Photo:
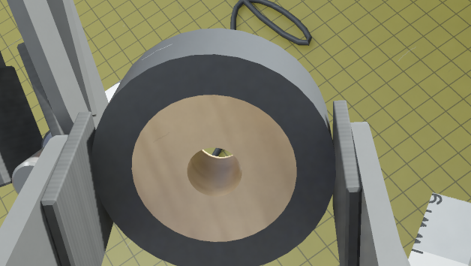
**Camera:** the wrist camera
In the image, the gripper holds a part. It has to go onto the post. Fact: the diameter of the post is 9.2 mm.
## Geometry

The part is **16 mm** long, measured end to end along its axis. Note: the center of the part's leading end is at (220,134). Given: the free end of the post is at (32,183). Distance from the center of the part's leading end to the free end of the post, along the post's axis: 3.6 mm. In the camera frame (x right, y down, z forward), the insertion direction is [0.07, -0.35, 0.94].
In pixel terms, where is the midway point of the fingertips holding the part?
(218,159)
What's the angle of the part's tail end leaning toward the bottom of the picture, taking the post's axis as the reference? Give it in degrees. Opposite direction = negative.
8
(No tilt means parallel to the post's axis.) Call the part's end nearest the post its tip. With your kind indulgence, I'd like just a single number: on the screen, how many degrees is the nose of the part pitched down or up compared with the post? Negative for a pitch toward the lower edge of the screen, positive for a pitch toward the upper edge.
+8°
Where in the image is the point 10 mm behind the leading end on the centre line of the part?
(216,157)
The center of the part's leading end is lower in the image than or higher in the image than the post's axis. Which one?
Higher
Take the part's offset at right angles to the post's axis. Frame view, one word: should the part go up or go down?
down
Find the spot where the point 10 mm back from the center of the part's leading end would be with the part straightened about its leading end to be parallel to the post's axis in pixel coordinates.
(212,150)
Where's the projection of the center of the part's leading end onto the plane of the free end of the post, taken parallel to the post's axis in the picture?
(223,129)
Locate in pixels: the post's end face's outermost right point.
(51,184)
